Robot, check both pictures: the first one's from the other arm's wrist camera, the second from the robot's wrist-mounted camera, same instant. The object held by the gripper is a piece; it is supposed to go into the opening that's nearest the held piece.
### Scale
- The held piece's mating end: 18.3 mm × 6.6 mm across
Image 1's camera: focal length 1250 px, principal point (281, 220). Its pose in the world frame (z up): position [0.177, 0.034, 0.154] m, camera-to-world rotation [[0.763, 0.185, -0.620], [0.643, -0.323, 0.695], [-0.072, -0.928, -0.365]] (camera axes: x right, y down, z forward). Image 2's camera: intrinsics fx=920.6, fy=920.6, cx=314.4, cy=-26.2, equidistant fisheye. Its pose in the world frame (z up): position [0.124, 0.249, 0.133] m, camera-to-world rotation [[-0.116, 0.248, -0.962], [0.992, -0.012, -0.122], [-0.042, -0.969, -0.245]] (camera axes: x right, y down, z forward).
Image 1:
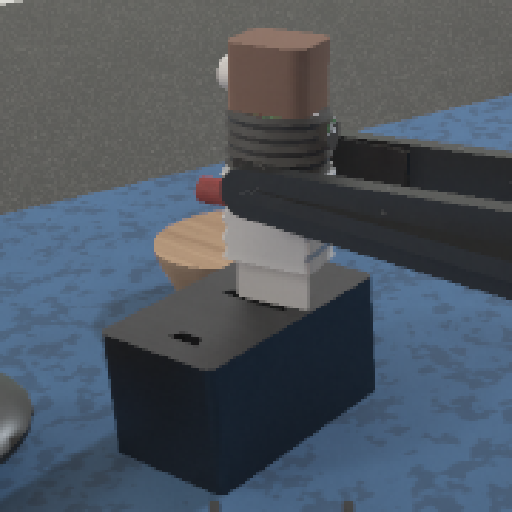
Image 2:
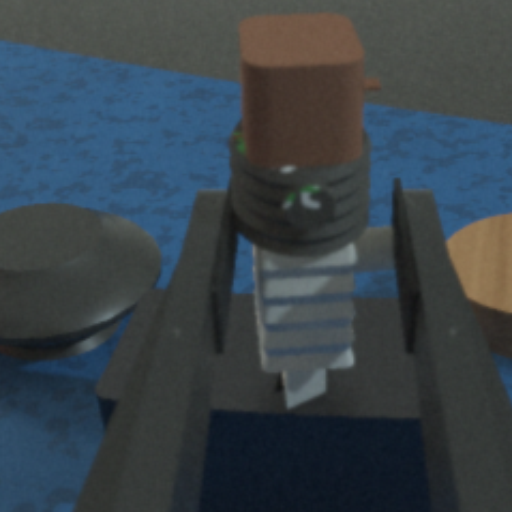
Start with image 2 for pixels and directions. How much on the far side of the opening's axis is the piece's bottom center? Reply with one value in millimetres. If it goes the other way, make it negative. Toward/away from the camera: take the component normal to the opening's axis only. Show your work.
Image 2: bottom at (301, 372), opening at (304, 358)
Image 1: bottom at (278, 298), opening at (262, 296)
Let g be the gap along the axis, d the offset away from image 2's camera, and s the offset to the right in image 2
s ≈ -0.6 mm
In image 2 it looks -2.5 mm out along the axis: 0.79 g + 0.62 d = -2.5
In image 1 it looks 3.6 mm across the axis (right is positive): -0.83 d + 0.55 s = 3.6
Solving: g = 0.6 mm, d = -4.7 mm
Answer: -4.7
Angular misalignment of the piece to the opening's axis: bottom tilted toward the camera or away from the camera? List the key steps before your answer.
If it were straight, the piece would be seen about 51° from end-on
It's seen about 48° from end-on
Its top leans 51 - 48 = 3° toward the camera, so its bottom points away from the camera
Answer: Away
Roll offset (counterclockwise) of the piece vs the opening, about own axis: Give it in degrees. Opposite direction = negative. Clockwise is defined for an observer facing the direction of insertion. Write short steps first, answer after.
Across its bottom, its midline runs from (283, 374) to (320, 371)
Matched to the opening, that would run from (283, 371) to (320, 374)
So it's rolled about 13° counterclockwise
Answer: 13
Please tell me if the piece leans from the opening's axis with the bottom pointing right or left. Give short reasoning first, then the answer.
Bottom at (301, 372)
50 mm back along its center line: (299, 111)
If it were straight, that would be at (285, 104)
The difference has a component of 13.5 px right
At about 6.91 px/mm, that's 13.5 / 6.91 = 2.0 mm
Its top leans asin(2.0 / 50) = 2° that way, so its bottom points left
Answer: Left
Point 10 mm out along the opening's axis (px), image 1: (259, 257)
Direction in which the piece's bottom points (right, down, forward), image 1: [0.00, 0.93, 0.36]
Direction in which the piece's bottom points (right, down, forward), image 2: [0.00, 0.95, 0.30]
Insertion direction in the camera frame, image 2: [0.04, 0.97, 0.24]
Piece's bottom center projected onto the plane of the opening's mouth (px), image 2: (302, 375)
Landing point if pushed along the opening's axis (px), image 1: (279, 300)
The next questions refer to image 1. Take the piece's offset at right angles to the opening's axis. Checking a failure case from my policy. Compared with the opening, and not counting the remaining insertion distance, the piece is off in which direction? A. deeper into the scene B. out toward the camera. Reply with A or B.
B
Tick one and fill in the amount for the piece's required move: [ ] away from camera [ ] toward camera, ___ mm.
Away from camera, 3.1 mm
